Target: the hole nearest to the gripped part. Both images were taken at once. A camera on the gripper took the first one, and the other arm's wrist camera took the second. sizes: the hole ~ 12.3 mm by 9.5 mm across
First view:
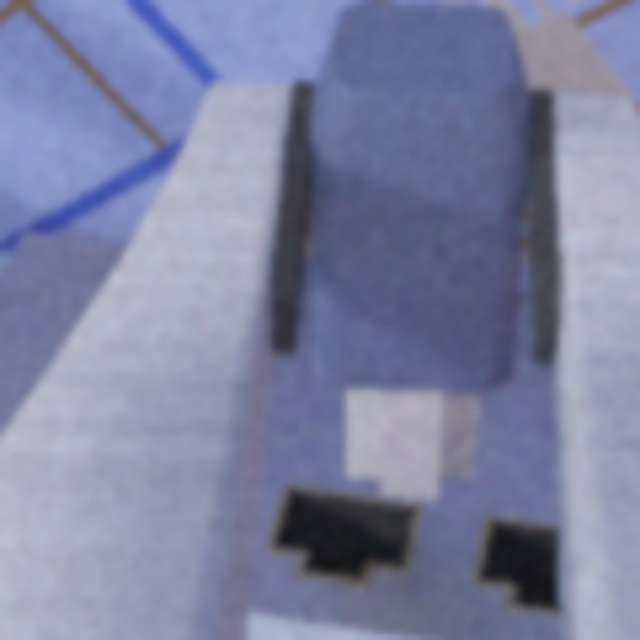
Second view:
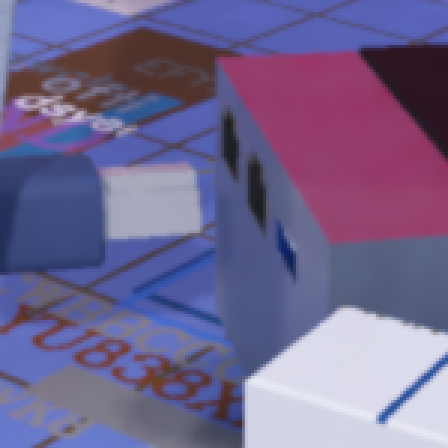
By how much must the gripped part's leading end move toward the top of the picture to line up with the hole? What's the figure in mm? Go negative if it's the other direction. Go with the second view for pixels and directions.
0.3

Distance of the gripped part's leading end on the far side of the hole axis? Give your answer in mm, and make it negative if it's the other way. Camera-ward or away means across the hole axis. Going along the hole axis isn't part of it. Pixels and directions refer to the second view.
6.1

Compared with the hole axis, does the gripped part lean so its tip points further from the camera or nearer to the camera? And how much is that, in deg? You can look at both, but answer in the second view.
0°

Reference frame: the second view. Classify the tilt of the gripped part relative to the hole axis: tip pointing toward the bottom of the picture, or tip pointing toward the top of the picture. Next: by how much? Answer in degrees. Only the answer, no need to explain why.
0°

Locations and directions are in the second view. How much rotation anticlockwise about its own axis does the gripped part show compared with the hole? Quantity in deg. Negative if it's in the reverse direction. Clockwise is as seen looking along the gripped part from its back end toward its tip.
8

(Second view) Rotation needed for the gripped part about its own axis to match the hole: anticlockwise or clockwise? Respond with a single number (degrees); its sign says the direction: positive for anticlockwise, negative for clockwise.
-8

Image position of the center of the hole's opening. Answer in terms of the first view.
(345,527)

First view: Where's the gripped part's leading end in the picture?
(410,453)

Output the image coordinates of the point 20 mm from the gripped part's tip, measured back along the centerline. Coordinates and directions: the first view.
(415,292)

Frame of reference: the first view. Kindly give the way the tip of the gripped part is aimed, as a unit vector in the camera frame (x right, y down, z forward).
[-0.01, 0.78, 0.63]

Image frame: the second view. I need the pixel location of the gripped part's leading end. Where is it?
(193,201)

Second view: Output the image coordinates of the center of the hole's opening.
(256,195)

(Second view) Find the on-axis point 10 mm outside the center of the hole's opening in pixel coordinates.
(190,200)

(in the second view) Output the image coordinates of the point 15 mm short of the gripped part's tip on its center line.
(95,208)

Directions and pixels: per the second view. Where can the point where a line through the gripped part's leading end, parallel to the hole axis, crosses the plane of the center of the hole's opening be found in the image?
(248,198)

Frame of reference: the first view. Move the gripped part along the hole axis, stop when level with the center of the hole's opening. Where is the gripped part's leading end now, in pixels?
(408,514)
